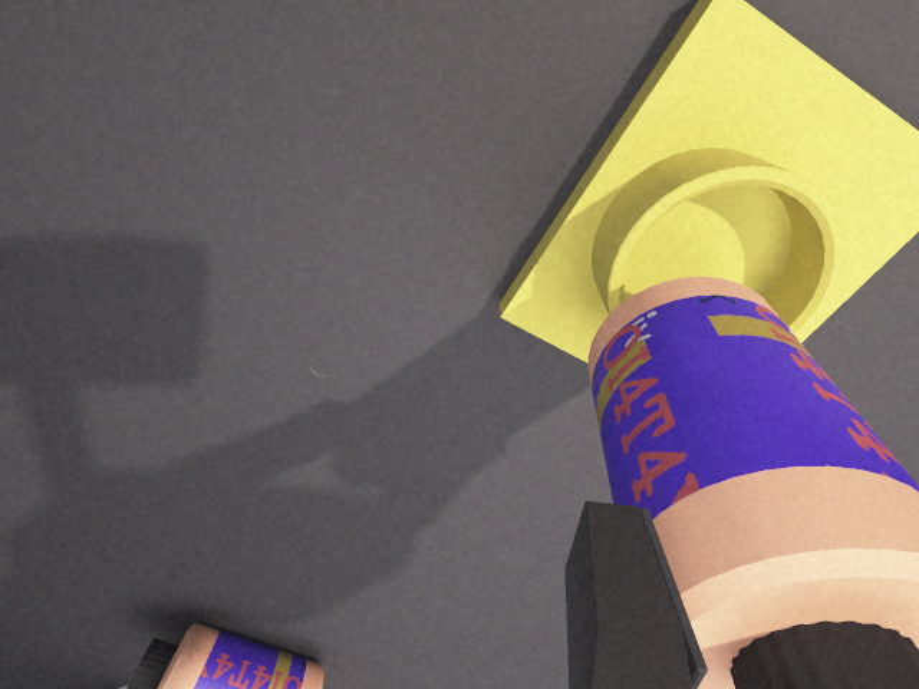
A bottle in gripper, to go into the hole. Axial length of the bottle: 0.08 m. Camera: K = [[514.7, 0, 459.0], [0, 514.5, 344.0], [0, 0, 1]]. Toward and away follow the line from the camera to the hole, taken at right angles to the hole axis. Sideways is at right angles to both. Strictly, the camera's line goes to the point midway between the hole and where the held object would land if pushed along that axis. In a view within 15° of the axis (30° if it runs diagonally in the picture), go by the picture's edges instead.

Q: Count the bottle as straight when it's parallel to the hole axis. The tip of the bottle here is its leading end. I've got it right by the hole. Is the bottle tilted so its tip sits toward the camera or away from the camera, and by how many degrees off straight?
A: Tip toward the camera, 2°
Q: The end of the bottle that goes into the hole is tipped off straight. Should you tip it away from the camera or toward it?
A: away
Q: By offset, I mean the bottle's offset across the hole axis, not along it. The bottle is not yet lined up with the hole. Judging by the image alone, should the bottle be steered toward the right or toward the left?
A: Toward the right
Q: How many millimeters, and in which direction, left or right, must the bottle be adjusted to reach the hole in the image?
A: 16.6 mm, right
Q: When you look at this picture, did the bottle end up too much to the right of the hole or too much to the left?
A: left
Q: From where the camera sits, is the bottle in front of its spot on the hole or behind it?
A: behind
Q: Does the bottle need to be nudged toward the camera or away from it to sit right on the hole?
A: Toward it
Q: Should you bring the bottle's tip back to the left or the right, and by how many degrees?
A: The left, 4°
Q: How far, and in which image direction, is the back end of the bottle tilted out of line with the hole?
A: 4° to the left
